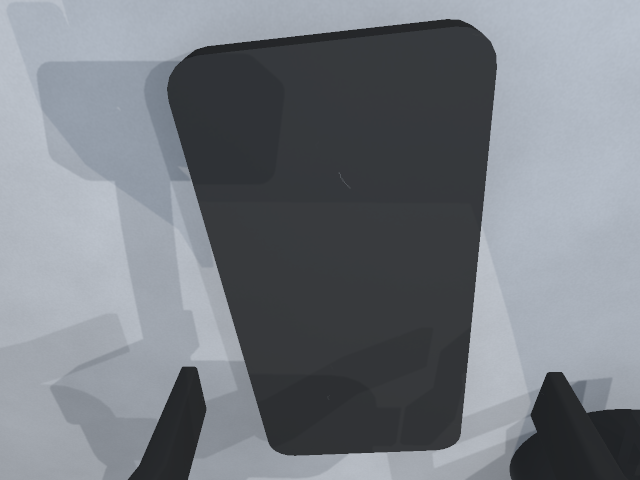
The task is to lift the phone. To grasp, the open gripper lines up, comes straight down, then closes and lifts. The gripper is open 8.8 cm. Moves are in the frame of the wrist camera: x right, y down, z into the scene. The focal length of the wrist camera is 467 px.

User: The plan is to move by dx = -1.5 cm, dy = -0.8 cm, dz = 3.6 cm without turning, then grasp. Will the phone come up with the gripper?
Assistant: No.

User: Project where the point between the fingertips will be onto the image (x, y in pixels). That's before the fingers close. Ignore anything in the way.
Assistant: (314, 333)

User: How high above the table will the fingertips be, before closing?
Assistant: 0.5 cm
